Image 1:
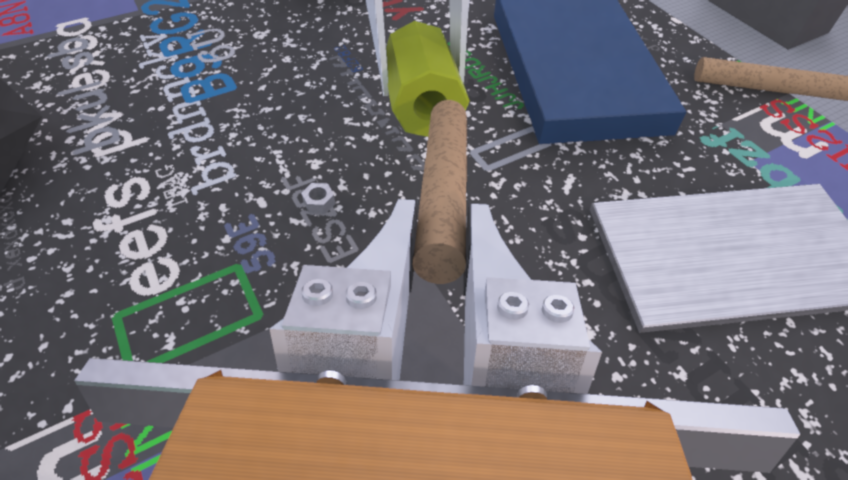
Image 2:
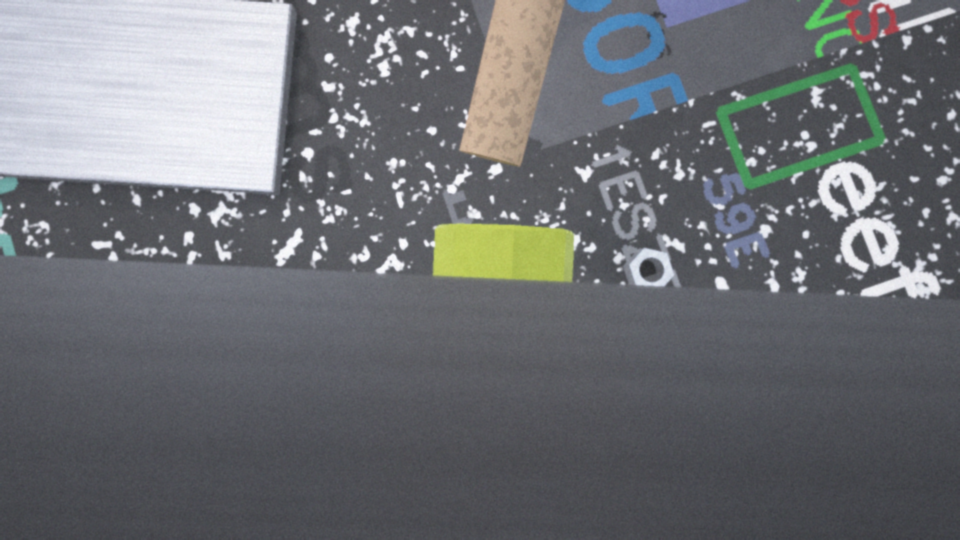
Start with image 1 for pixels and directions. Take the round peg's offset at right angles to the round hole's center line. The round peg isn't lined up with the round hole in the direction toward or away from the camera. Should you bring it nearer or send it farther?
Farther
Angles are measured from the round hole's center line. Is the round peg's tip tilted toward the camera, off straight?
No.
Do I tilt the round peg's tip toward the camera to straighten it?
Yes.
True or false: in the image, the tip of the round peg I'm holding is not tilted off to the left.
True
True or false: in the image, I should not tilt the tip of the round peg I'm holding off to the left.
False
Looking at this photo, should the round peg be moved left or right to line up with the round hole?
It should be moved left.
